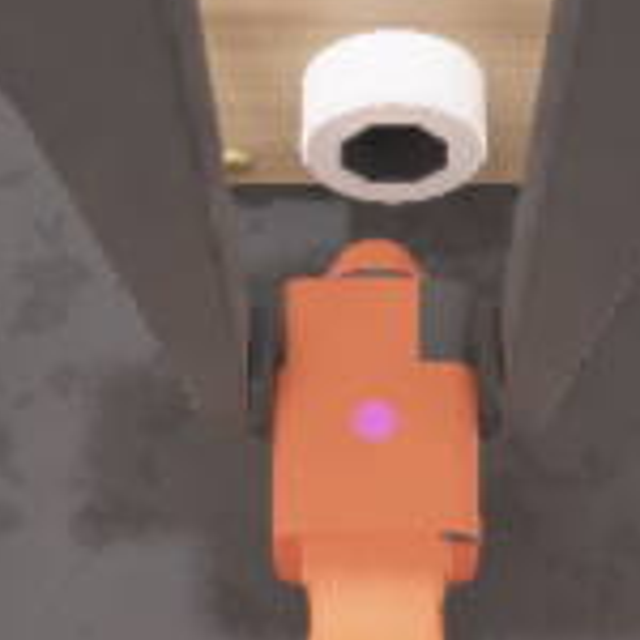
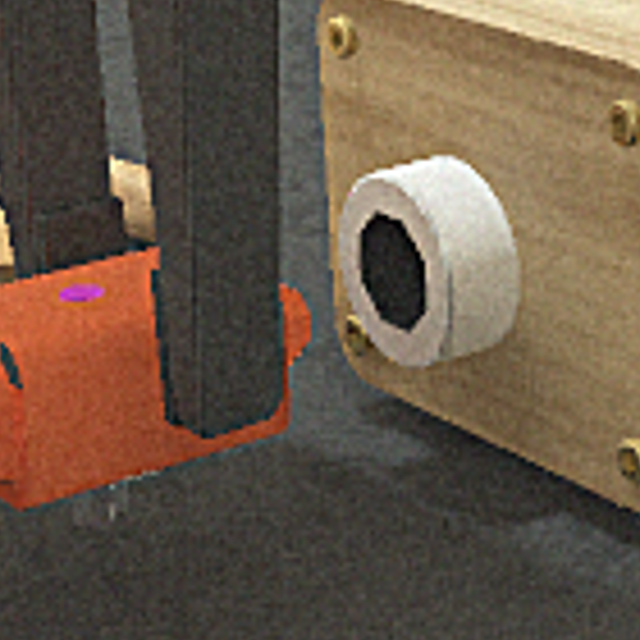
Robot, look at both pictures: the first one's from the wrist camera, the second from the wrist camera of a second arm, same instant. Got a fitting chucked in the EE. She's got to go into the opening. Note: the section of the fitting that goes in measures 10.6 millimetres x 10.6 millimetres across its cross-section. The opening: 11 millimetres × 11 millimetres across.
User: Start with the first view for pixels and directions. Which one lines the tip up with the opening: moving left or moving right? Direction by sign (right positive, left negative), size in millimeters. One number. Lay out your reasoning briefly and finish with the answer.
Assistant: Tip at (375, 254), opening at (393, 155)
Gap along the axis ≈ 10.3 mm
Pushed straight in, it lands at (375, 169)
Its miss has a component of 18.8 px left
Scale that way ≈ 9.42 px/mm
Offset = 18.8 / 9.42 = 2.0 mm
Answer: 2.0
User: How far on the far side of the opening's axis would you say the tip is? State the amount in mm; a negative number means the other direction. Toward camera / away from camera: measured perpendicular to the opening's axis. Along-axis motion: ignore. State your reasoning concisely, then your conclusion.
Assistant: The first view: tip at (375, 254), opening at (393, 155)
The second view: tip at (294, 318), opening at (392, 271)
Let g be the gap along the axis, d the offset away from the first view's camera, and s the offset to the right in the first view
s ≈ -2.0 mm
In the first view it looks 10.1 mm out along the axis: 0.84 g + 0.54 d = 10.1
In the second view it looks 1.8 mm across the axis (down is positive): 0.93 d + 0.37 s = 1.8
Solving: g = 10.3 mm, d = 2.7 mm
Answer: 2.7
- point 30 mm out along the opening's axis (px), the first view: (394, 417)
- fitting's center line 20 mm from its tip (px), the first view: (375, 429)
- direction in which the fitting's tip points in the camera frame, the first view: [0.00, -0.95, 0.33]
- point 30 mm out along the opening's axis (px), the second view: (121, 347)
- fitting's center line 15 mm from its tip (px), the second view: (158, 355)
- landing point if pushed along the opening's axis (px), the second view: (382, 293)
